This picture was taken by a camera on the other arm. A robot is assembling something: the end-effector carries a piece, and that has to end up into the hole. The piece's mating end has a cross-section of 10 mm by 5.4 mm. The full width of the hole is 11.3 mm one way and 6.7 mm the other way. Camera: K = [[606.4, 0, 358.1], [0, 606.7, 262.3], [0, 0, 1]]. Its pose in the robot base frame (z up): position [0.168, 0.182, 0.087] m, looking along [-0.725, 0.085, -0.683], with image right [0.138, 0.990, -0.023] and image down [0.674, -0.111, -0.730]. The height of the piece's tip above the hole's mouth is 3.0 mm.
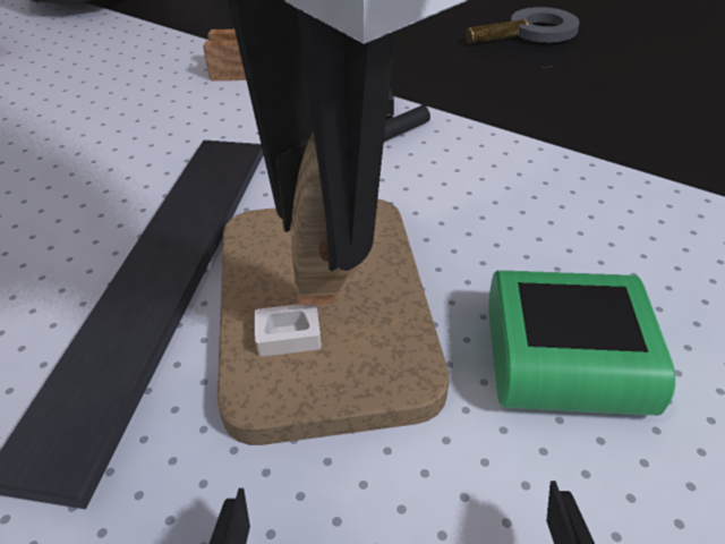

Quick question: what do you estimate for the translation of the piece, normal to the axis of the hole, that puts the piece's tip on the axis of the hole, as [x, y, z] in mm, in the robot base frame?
[4.9, -7.8, 0.0]
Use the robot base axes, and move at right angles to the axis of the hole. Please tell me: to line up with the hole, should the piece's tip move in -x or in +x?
+x
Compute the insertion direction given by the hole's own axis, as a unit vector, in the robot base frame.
[0.00, 0.00, -1.00]
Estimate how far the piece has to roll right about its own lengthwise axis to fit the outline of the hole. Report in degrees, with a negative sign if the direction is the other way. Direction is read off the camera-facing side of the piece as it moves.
-2.5
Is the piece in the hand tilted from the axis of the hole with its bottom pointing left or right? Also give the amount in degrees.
9.0° left
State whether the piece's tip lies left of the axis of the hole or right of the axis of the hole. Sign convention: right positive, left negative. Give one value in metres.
0.008
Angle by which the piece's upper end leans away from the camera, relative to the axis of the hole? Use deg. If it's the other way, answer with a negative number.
-7.0
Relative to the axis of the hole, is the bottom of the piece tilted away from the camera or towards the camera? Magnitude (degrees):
7.0° away
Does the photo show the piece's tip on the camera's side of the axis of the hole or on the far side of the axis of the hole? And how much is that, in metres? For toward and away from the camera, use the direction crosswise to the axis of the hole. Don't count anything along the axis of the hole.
0.005 m to the far side
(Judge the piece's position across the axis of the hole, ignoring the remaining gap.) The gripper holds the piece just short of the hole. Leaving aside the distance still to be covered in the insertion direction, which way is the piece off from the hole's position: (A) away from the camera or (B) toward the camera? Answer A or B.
A
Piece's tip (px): (315, 296)
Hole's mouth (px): (286, 322)
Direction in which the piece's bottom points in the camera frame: [-0.15, 0.65, 0.74]
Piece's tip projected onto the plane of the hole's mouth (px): (316, 304)
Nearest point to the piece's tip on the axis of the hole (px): (285, 314)
